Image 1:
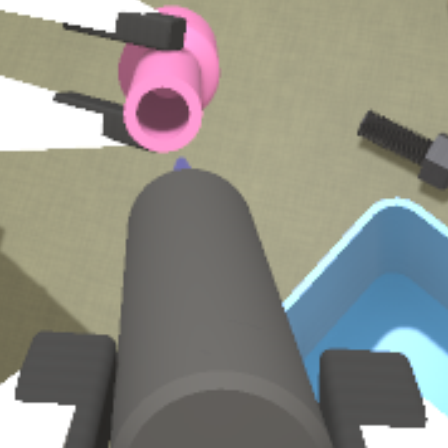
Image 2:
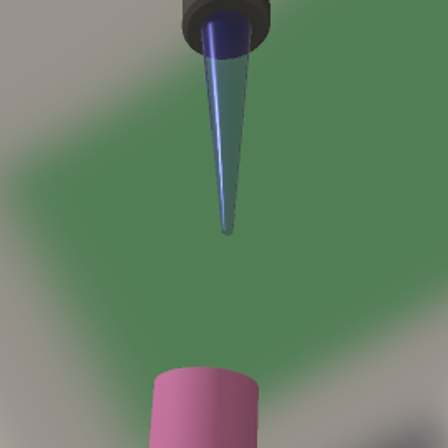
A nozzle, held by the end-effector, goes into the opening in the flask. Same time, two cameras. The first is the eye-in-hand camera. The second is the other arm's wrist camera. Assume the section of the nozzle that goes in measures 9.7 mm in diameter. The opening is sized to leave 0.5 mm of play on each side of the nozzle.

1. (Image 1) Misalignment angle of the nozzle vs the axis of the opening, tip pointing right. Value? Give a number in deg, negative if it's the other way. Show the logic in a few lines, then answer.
Tip at [181, 162]
50 mm back along its center line: [190, 235]
If it were straight, that would be at [176, 250]
The difference has a component of 14.1 px right
At about 7.48 px/mm, that's 14.1 / 7.48 = 1.9 mm
Its back end leans asin(1.9 / 50) = 2° that way, so its tip points left
Answer: -2
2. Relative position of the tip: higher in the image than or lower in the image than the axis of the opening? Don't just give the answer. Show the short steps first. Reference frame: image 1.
Tip at [181, 162], opening at [162, 113]
Gap along the axis ≈ 29.8 mm
Pushed straight in, it lands at [183, 127]
Its miss has a component of 13.2 px down in the image
Scale that way ≈ 4.89 px/mm
Offset = 13.2 / 4.89 = 2.7 mm
Answer: Lower
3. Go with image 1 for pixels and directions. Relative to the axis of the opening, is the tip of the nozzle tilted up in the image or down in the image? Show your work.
Tip at [181, 162]
50 mm back along its center line: [190, 235]
If it were straight, that would be at [176, 250]
The difference has a component of 15.0 px up in the image
At about 7.24 px/mm, that's 15.0 / 7.24 = 2.1 mm
Its back end leans asin(2.1 / 50) = 2° that way, so its tip points down in the image
Answer: Down
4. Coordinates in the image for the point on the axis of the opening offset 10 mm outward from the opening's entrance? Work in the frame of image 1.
[161, 123]
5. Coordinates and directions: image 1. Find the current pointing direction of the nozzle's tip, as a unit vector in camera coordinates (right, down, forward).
[0.08, -0.06, 0.99]
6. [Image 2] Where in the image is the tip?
[227, 232]
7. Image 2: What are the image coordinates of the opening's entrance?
[206, 386]
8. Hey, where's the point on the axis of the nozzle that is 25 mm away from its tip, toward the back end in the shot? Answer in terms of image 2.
[226, 116]
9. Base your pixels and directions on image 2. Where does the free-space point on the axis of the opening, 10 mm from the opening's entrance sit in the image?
[209, 326]
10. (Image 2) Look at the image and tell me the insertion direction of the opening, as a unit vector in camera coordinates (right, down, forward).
[-0.09, 0.93, -0.37]
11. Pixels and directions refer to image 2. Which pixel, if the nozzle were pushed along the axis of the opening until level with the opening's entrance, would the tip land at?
[219, 396]
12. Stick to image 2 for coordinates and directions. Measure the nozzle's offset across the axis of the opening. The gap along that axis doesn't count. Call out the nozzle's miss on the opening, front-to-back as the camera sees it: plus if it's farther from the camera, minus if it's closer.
+4.4 mm
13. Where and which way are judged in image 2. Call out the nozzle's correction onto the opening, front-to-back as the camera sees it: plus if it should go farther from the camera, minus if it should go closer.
-4.4 mm
